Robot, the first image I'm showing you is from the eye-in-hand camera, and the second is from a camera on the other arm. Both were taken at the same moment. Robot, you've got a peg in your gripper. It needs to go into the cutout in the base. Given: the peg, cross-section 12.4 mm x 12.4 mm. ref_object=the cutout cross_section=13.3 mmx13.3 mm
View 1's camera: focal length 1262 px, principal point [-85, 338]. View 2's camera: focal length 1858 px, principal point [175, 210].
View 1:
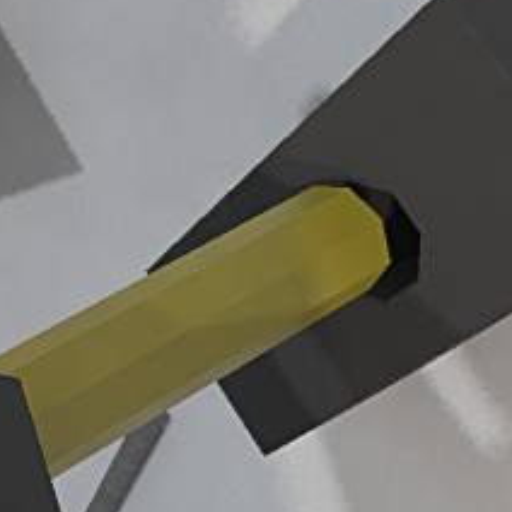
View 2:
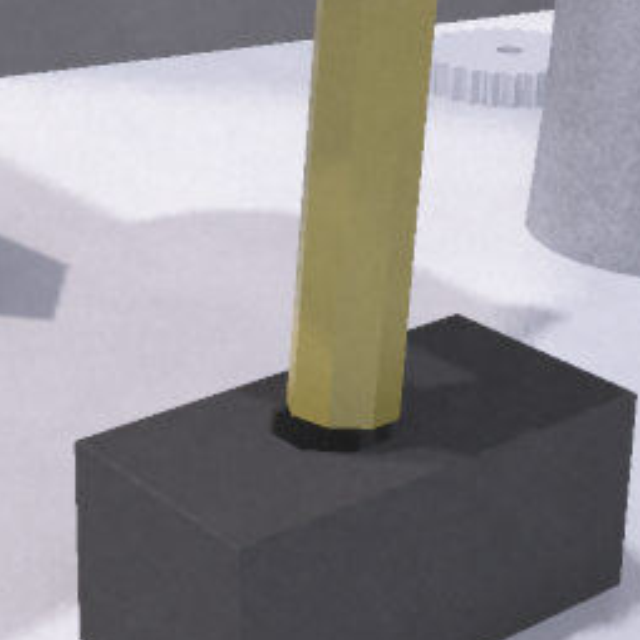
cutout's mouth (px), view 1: [366, 244]
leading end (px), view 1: [341, 237]
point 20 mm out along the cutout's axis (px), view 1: [248, 299]
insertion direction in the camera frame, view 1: [0.81, -0.33, 0.49]
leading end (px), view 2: [342, 408]
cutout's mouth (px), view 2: [330, 423]
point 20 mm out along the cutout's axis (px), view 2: [335, 264]
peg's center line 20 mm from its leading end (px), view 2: [356, 241]
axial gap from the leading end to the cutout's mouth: 2.6 mm
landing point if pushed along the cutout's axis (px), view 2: [341, 429]
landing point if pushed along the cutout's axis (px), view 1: [356, 230]

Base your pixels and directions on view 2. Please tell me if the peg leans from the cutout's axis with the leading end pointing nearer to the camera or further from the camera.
nearer

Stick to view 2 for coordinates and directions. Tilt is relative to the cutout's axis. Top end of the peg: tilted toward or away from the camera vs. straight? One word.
away

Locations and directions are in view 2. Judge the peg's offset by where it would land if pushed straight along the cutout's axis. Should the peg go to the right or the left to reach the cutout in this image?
The left

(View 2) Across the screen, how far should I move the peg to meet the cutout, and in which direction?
1.3 mm to the left

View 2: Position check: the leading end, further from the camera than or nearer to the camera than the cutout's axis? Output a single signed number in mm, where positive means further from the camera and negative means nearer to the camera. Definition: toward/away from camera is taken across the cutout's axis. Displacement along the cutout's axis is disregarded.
-1.4

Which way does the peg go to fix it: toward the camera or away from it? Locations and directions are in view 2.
Away from the camera, 1.4 mm.

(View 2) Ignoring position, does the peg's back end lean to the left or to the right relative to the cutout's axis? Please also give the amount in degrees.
3° right
